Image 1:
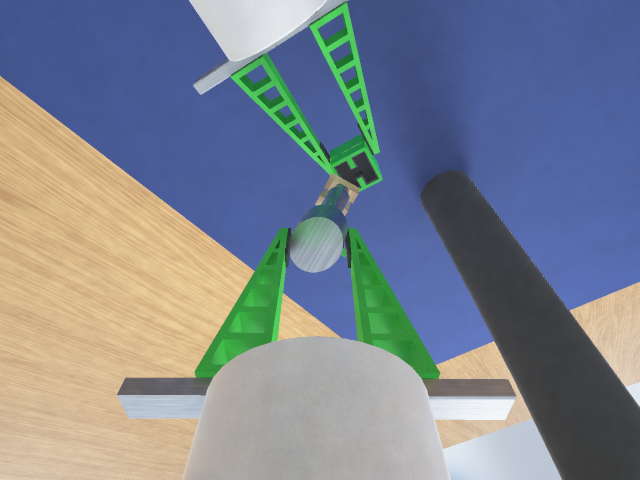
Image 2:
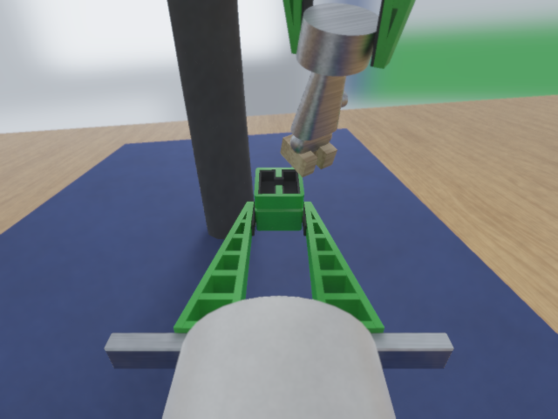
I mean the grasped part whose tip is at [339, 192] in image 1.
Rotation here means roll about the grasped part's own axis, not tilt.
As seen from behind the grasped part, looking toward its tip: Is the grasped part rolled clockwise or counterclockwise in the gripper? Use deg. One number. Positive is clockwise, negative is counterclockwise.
26
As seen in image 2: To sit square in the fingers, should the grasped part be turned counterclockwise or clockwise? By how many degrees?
26° counterclockwise
